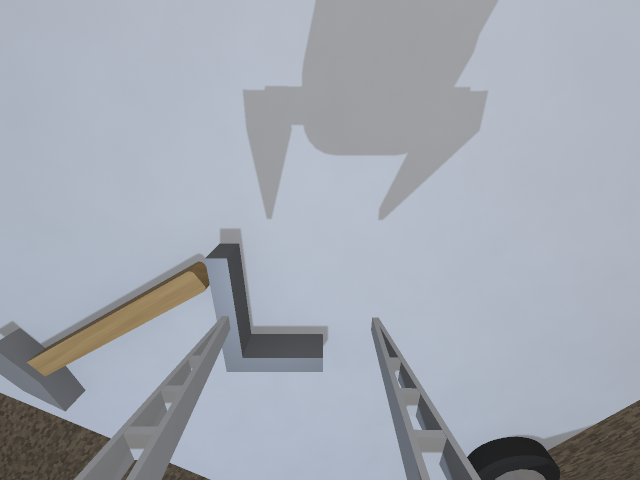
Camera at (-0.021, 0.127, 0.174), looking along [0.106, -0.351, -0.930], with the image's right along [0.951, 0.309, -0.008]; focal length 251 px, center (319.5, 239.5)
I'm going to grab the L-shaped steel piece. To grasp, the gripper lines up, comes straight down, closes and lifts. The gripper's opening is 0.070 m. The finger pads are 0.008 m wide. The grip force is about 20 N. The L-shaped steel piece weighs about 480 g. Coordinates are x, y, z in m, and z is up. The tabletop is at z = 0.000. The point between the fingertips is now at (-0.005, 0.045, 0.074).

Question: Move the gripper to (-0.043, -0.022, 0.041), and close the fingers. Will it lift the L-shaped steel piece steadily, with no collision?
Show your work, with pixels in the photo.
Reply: Open fingertips: (172, 351) and (274, 352)
Their height above the table: 0.041 m
Way in: clear.
Between the pads: nothing. They close 0.015 m short of it.
Answer: No
